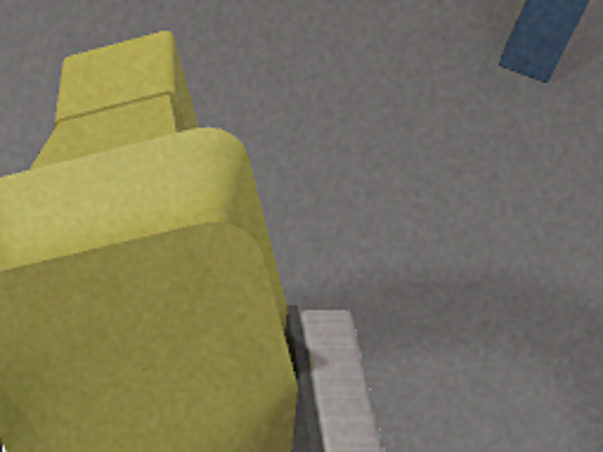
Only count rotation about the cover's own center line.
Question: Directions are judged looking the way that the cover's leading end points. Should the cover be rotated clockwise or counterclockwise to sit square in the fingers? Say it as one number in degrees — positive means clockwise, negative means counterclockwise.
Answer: 16
